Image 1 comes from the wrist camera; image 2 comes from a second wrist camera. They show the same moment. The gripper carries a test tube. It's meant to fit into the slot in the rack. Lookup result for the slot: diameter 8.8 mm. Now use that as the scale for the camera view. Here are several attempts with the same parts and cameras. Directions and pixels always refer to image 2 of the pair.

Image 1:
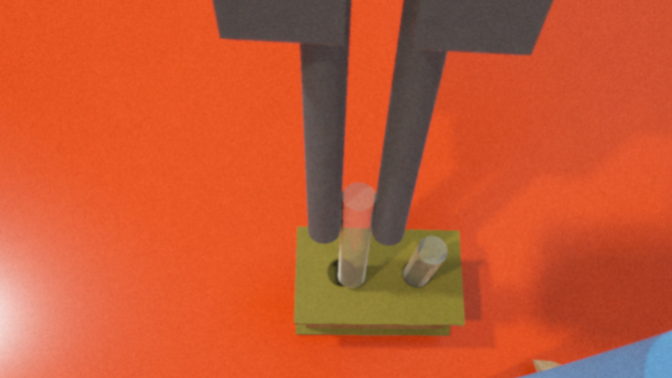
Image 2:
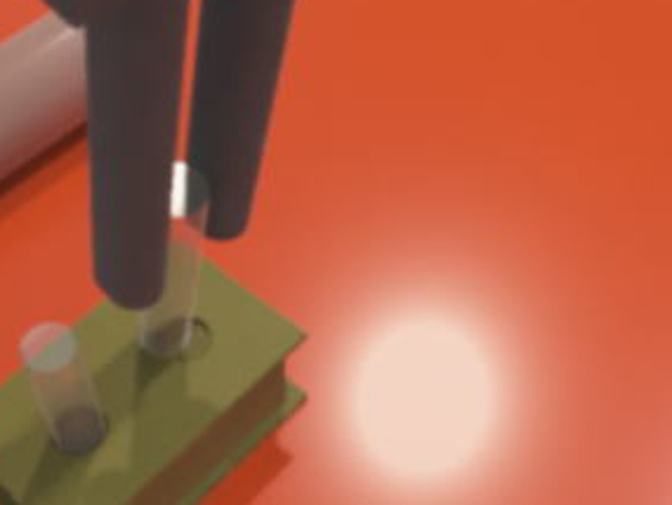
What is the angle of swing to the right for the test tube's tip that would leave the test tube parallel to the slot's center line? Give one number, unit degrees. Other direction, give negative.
8

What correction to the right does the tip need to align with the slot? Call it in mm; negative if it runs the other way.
3

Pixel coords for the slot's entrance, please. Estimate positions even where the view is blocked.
(183, 338)

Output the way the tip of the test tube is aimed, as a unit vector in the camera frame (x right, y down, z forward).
[-0.07, 0.49, 0.87]

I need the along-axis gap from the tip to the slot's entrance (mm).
1 mm

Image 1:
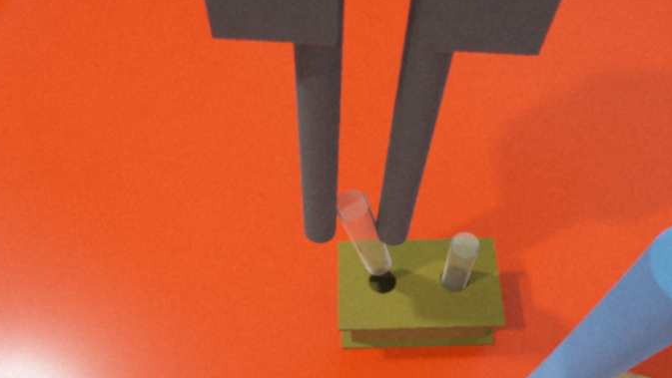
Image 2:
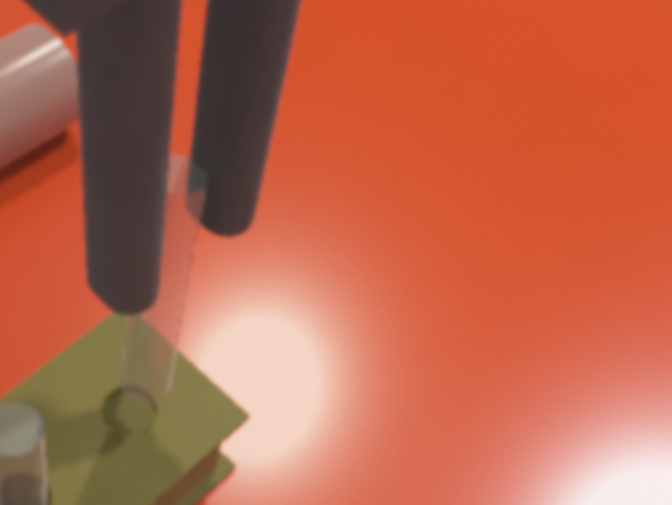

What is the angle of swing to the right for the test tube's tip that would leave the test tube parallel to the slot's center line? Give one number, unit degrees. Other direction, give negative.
2

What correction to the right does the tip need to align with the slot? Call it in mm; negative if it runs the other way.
-2

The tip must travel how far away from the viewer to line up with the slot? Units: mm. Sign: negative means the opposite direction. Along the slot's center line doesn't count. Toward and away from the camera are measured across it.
0

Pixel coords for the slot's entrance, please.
(128, 409)

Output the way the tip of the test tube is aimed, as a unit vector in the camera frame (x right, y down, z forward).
[-0.13, 0.70, 0.70]

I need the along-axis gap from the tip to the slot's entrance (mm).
9 mm

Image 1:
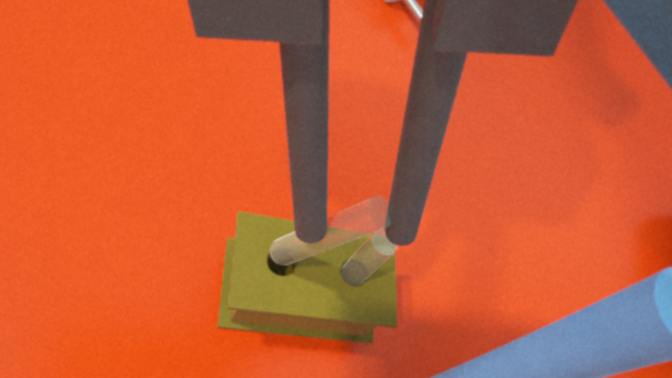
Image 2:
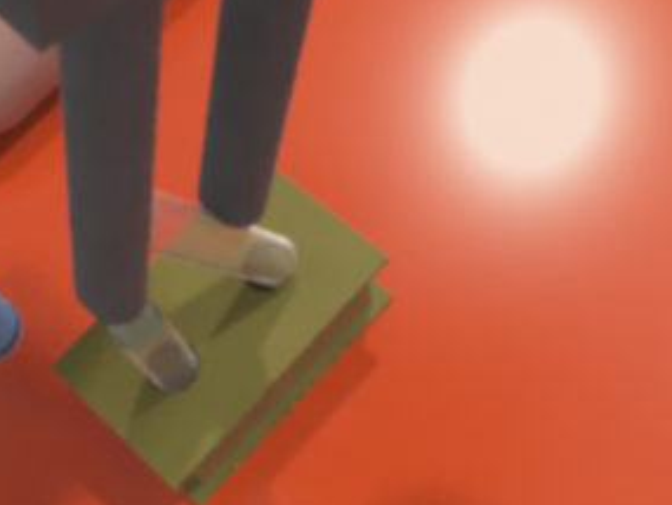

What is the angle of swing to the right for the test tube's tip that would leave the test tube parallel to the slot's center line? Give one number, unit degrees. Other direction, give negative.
-20

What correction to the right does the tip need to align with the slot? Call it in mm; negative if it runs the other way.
-2

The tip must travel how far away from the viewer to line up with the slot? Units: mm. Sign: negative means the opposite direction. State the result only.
1

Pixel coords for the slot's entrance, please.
(266, 266)

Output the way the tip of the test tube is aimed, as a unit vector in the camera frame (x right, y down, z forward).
[0.49, 0.11, 0.87]

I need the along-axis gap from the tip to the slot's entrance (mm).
3 mm

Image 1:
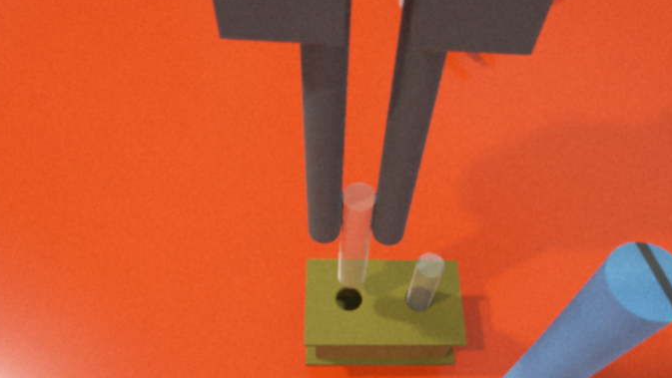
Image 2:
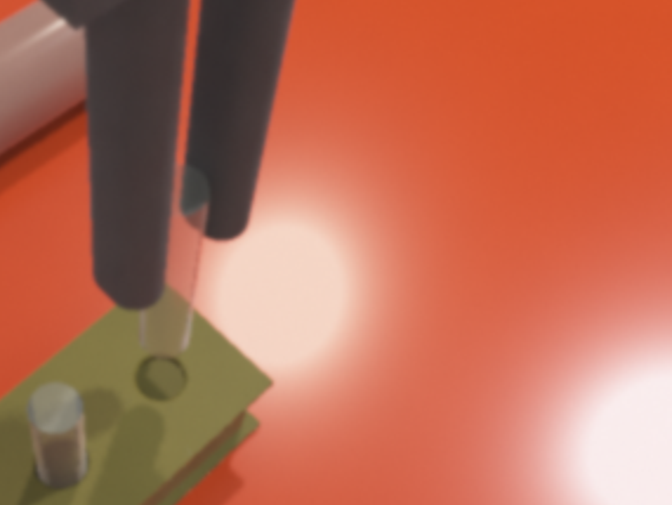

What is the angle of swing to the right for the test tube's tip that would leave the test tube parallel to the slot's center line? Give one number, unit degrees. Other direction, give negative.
0

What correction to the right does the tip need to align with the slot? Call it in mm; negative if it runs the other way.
0

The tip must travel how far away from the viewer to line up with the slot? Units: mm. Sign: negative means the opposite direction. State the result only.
0

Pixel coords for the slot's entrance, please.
(160, 377)

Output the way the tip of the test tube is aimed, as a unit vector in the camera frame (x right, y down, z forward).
[-0.07, 0.49, 0.87]

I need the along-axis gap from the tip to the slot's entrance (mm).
15 mm
